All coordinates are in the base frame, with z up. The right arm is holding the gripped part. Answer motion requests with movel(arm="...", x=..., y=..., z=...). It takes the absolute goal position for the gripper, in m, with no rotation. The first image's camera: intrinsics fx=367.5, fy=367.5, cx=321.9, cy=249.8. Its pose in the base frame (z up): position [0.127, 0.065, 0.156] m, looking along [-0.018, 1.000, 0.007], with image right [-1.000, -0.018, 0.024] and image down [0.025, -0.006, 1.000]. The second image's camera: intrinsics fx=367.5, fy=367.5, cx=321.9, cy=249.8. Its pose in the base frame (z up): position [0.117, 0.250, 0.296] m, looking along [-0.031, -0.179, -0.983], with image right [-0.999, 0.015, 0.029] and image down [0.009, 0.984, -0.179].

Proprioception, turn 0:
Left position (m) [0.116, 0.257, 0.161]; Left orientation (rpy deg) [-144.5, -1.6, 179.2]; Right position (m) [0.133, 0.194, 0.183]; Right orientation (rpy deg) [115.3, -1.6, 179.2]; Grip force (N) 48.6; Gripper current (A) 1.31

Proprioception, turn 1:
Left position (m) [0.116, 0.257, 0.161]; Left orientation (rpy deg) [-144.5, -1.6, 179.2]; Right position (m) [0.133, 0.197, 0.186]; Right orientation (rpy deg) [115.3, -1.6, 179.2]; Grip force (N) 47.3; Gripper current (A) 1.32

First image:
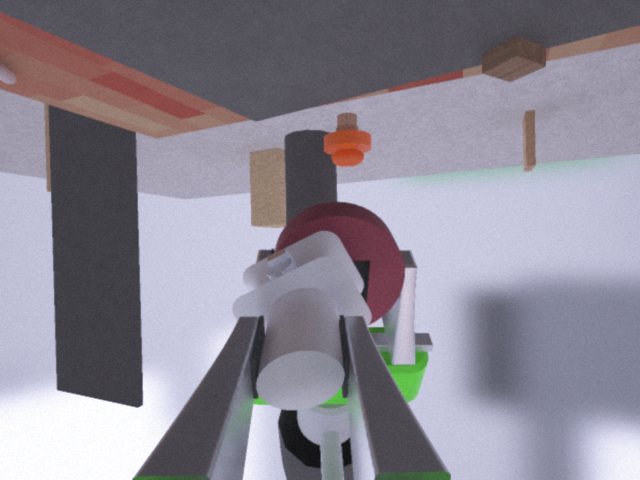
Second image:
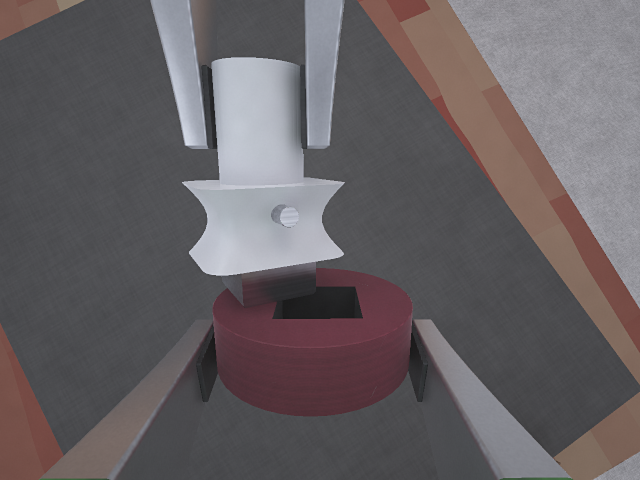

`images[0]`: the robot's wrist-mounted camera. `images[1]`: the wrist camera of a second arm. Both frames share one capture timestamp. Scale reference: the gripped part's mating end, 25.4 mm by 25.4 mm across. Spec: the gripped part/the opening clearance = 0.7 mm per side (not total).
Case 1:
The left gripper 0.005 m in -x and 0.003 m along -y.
movel(arm="left", x=0.111, y=0.254, z=0.161)
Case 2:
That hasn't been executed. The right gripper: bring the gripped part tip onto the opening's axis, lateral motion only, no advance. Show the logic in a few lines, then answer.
Now at [0.133, 0.197, 0.186]
Move by [-0.018, 0.004, 0.009]
x: 0.133 - 0.018 = 0.115
y: 0.197 + 0.004 = 0.201
z: 0.186 + 0.009 = 0.195
Answer: movel(arm="right", x=0.115, y=0.201, z=0.195)
